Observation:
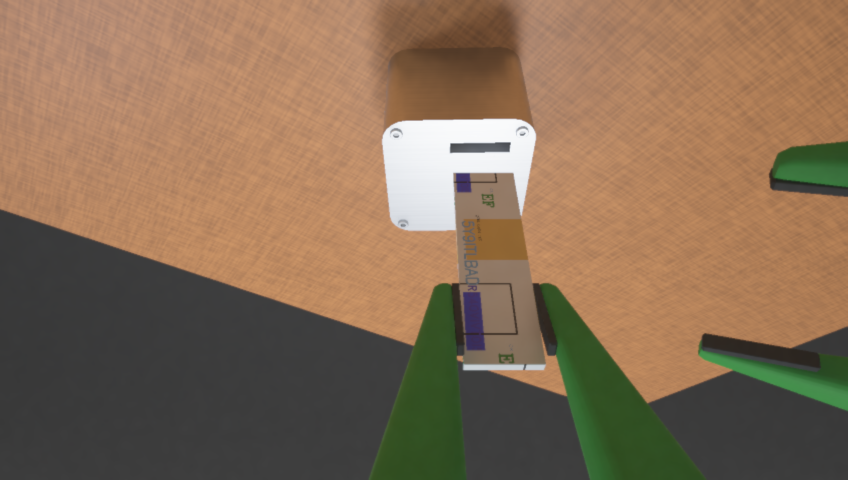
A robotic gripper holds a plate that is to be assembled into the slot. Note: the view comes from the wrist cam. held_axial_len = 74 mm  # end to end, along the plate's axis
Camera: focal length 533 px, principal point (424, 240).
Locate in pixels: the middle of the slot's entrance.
(480, 147)
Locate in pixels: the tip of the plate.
(482, 175)
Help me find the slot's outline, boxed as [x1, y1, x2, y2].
[449, 141, 511, 153]
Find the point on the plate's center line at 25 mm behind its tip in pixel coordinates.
(488, 227)
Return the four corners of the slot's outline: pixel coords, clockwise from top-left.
(449, 142), (511, 141), (509, 152), (449, 153)
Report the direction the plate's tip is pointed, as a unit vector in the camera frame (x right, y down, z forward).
[0.00, -0.75, 0.66]
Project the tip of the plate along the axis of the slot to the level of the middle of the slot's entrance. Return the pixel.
(478, 135)
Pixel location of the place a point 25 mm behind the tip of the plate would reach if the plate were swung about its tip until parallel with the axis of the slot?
(488, 230)
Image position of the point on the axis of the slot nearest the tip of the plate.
(484, 187)
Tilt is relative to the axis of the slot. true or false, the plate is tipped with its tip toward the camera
false
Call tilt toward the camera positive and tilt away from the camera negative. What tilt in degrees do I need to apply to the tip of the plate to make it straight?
+2°
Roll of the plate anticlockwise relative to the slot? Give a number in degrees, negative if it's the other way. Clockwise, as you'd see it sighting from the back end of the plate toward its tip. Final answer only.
-1
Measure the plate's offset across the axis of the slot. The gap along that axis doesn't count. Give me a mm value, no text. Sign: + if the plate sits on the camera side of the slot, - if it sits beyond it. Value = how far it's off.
6.0
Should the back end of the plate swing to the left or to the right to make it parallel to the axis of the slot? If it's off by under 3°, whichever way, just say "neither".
neither
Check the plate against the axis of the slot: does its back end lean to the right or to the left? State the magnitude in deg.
0°
